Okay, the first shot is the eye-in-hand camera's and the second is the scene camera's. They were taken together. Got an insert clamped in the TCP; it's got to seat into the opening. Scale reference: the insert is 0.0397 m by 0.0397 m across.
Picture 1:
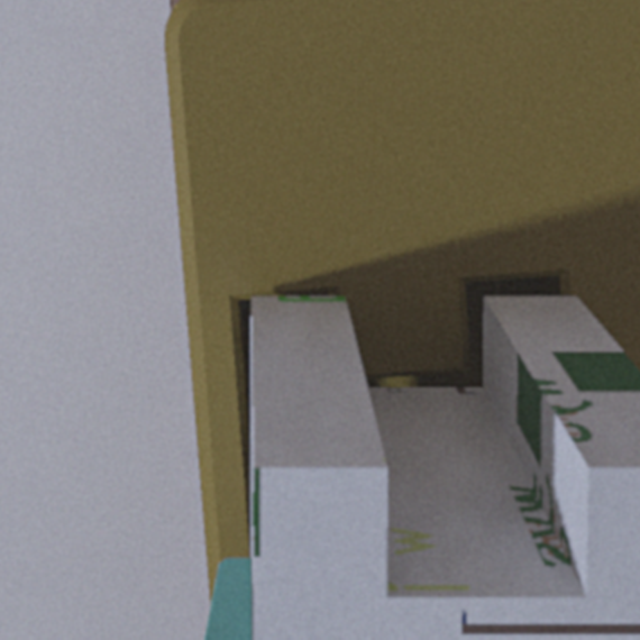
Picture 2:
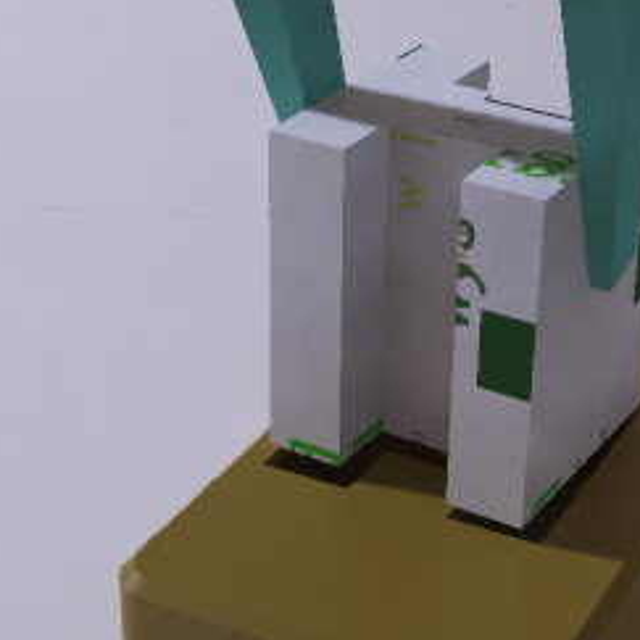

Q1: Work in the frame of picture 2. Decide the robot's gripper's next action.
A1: Turn the insert 4.4 degrees counterclockwise, as seen from its tail end. Then guide it straight in.

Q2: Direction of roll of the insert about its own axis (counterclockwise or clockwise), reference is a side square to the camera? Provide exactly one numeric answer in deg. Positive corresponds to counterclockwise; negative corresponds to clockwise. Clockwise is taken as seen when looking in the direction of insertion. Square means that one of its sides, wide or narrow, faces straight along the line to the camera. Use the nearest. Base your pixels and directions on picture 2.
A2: -27.1
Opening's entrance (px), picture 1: [410, 447]
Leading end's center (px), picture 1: [412, 454]
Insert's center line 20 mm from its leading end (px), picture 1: [437, 535]
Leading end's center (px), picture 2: [461, 421]
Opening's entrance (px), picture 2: [460, 432]
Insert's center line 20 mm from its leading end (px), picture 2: [467, 298]
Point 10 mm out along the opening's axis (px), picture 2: [464, 372]
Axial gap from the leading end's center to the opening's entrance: 1.9 mm
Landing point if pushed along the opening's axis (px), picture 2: [460, 432]
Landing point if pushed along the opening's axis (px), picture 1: [410, 448]
